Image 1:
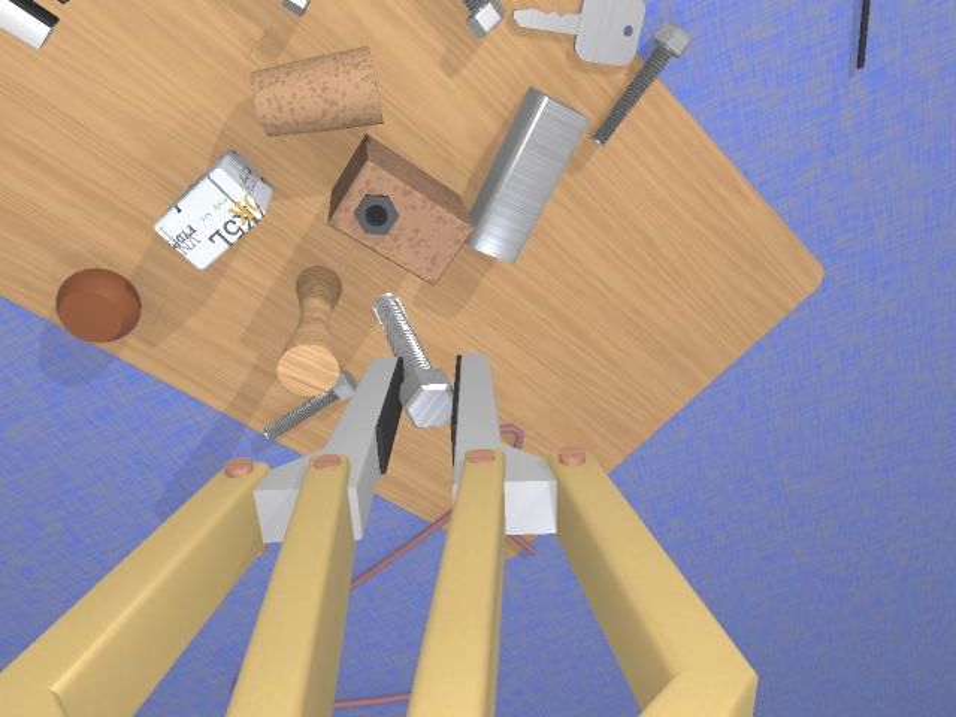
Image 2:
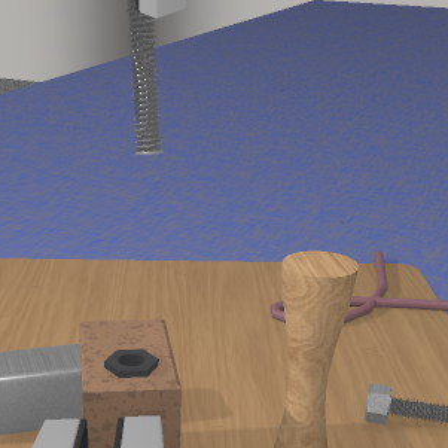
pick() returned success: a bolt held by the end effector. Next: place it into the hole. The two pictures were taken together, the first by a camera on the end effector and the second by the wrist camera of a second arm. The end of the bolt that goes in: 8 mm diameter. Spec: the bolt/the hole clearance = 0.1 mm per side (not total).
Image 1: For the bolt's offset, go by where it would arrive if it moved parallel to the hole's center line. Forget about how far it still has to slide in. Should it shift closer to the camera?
Yes
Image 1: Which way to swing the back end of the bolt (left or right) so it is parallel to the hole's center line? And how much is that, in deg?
left, 9.8 degrees
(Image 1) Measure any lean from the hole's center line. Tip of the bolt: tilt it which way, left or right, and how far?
9.8° to the right
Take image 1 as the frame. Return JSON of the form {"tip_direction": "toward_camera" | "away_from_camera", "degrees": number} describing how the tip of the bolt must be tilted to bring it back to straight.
{"tip_direction": "away_from_camera", "degrees": 3.5}
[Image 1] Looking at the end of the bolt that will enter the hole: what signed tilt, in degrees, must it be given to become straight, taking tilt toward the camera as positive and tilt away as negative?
-3.5°
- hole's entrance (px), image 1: [376, 215]
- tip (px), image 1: [386, 304]
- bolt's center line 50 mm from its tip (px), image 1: [431, 403]
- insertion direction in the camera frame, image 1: [-0.15, -0.51, 0.85]
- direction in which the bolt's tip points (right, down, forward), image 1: [-0.32, -0.54, 0.78]
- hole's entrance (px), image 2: [131, 360]
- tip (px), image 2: [149, 153]
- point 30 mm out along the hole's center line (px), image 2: [130, 264]
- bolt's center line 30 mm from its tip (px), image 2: [142, 32]
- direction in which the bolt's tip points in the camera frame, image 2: [0.06, 0.93, 0.36]
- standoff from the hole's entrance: 59.3 mm
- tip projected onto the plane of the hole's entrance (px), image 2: [148, 351]
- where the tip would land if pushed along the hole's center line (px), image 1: [381, 235]
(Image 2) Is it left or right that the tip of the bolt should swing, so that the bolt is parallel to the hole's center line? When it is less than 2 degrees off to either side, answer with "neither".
left
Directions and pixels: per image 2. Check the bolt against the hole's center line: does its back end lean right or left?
left
